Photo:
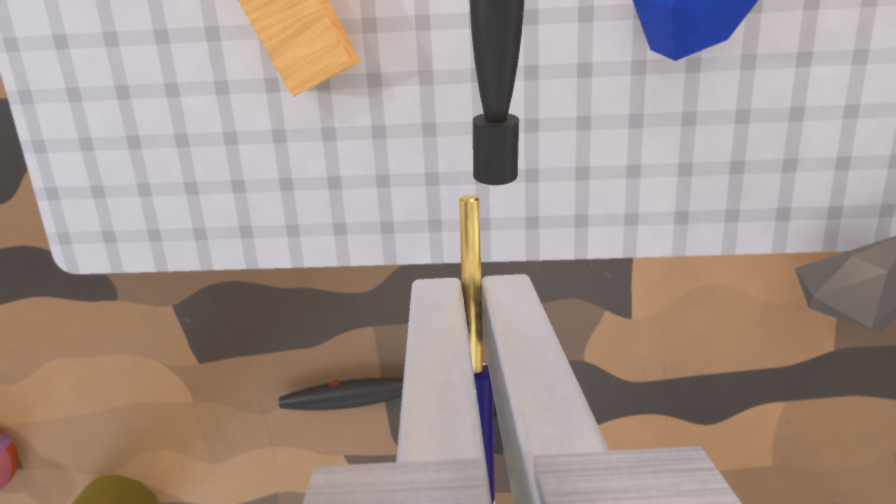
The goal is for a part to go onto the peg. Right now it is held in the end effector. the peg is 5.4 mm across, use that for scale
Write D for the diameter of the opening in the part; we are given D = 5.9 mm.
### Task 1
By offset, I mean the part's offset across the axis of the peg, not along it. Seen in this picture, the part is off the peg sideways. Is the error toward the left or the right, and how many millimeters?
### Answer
Toward the right, 7.1 mm

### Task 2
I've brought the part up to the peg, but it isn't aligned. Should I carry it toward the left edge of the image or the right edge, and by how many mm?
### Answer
The left edge, 7.1 mm

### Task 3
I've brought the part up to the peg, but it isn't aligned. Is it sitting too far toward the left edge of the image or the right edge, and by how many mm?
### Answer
The right edge, 7.1 mm

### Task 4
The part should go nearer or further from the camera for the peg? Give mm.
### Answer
Nearer, 6.6 mm.

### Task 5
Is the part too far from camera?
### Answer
Yes

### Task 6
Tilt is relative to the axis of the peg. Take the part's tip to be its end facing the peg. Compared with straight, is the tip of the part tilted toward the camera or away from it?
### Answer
The tip is tilted 9° away from the camera.

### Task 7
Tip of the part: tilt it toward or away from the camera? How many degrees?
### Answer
Toward, 9°

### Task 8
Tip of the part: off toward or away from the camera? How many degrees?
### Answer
Away, 9°
